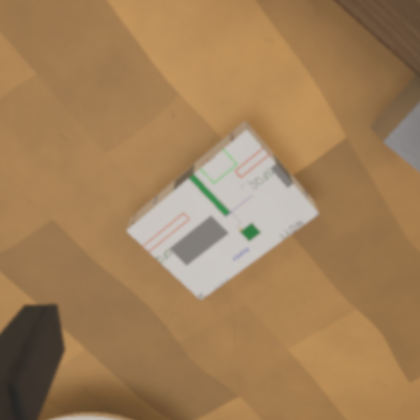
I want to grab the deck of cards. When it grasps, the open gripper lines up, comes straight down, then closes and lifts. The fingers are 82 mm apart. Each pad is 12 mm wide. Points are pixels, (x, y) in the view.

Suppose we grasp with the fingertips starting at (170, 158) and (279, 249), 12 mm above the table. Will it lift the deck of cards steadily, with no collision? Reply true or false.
true
